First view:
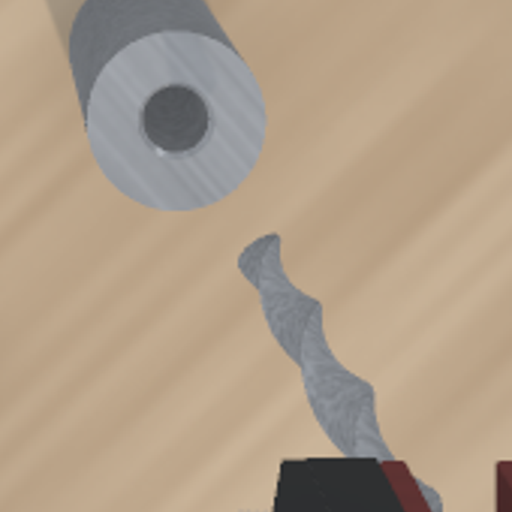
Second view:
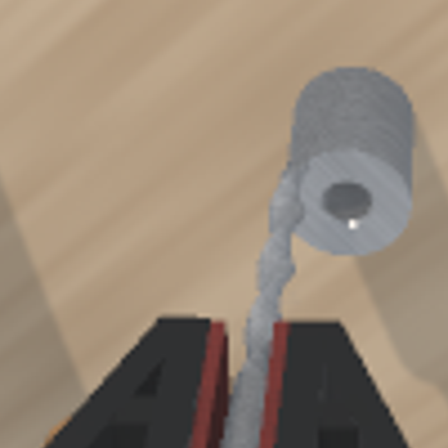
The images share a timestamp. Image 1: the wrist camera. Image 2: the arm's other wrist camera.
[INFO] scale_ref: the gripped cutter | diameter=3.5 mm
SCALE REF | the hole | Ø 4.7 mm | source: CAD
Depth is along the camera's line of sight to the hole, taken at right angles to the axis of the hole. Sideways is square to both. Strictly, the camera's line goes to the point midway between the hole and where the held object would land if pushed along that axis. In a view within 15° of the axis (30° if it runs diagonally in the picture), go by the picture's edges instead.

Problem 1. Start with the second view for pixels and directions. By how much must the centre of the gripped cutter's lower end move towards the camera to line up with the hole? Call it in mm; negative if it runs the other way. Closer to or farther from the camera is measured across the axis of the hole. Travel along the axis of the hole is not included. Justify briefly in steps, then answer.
The second view: leading end at [295, 171], hole at [347, 204]
The first view: leading end at [259, 251], hole at [176, 121]
Let g be the gap along the axis, d the offset away from the second view's camera, and s the offset to the right in the second view
s ≈ -5.3 mm
In the second view it looks -2.7 mm out along the axis: 0.56 g + 0.83 d + 0.02 s = -2.7
In the first view it looks 9.4 mm out along the axis: 0.38 g - 0.81 d - 0.45 s = 9.4
Solving: g = 4.8 mm, d = -6.4 mm
=> -6.4
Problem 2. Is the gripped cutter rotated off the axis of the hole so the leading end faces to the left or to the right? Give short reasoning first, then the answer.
Leading end at [295, 171]
30 mm back along its center line: [257, 375]
If it were straight, that would be at [270, 373]
The difference has a component of 13.1 px to the left
At about 12.32 px/mm, that's 13.1 / 12.32 = 1.1 mm
Its tail end leans asin(1.1 / 30) = 2° that way, so its leading end points to the right
=> Right
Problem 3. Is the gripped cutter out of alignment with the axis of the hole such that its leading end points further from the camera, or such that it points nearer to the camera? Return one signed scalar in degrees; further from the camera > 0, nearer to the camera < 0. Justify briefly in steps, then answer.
Leading end at [295, 171]
30 mm back along its center line: [257, 375]
If it were straight, that would be at [270, 373]
The difference has a component of 3.1 px further from the camera
At about 9.42 px/mm, that's 3.1 / 9.42 = 0.3 mm
Its tail end leans asin(0.3 / 30) = 1° that way, so its leading end points nearer to the camera
=> -1
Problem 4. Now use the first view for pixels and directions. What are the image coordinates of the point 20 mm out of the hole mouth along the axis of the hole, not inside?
[236, 258]
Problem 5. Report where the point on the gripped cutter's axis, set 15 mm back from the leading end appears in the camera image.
[332, 381]
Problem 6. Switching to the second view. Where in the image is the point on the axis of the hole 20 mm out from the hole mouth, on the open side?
[337, 329]
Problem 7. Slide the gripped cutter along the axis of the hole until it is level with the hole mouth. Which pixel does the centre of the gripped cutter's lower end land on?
[298, 144]
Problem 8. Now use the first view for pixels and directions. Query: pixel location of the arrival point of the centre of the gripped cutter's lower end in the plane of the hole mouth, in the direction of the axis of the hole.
[243, 218]
